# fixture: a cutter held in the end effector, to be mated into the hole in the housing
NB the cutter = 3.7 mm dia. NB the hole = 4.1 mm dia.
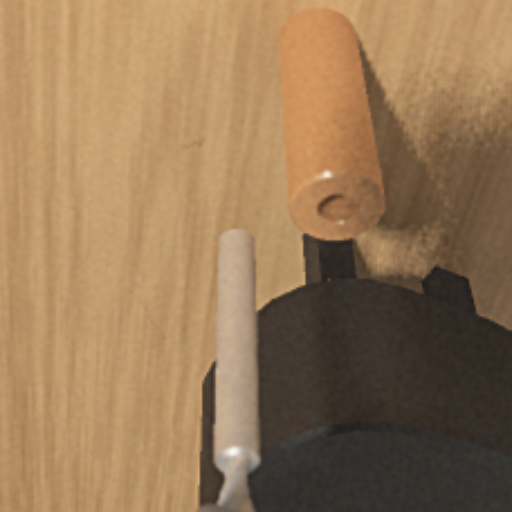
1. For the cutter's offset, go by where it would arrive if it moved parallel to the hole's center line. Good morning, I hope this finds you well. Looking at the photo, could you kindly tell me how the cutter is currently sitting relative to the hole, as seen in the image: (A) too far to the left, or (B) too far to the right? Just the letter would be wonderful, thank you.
A
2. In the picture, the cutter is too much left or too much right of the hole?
Too much left
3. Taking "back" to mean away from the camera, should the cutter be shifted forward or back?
back
